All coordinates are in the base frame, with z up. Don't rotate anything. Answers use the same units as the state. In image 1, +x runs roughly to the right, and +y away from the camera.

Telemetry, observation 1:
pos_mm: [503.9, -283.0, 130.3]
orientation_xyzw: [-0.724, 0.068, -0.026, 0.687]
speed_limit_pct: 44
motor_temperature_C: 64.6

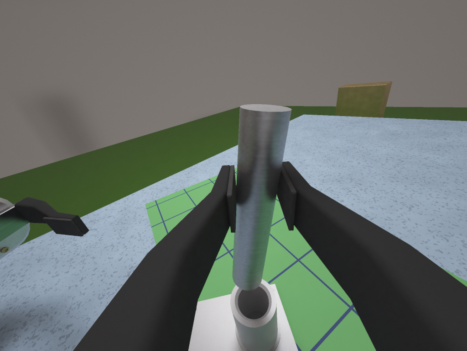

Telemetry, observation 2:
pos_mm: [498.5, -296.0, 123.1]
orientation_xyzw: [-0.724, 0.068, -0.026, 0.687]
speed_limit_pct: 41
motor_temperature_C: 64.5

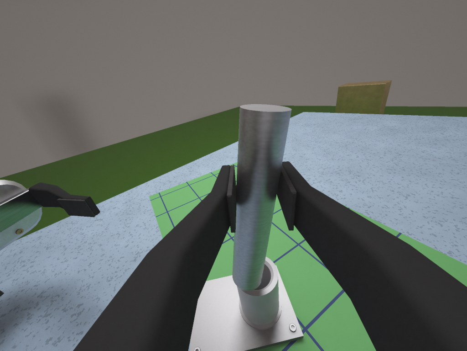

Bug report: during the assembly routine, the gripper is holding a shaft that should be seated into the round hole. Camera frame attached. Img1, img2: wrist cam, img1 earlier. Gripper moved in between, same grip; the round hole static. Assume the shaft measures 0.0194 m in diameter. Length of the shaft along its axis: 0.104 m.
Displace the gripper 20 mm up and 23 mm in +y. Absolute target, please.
[498.5, -273.0, 143.1]
